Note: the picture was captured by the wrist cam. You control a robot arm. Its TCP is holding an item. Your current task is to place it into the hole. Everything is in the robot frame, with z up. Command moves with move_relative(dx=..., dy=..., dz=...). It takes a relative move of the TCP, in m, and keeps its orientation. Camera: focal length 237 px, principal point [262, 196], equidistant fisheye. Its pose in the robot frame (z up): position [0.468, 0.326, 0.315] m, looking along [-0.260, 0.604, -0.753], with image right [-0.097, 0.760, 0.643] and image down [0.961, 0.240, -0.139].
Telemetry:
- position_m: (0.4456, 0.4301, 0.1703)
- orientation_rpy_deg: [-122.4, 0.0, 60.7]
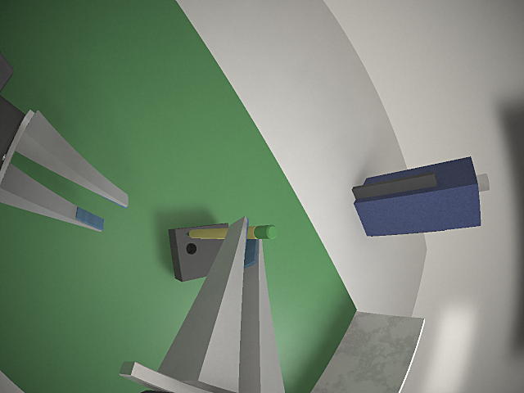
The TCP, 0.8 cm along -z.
move_relative(dx=0.0000, dy=0.0000, dz=-0.0080)
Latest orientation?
[-122.4, 0.0, 60.7]
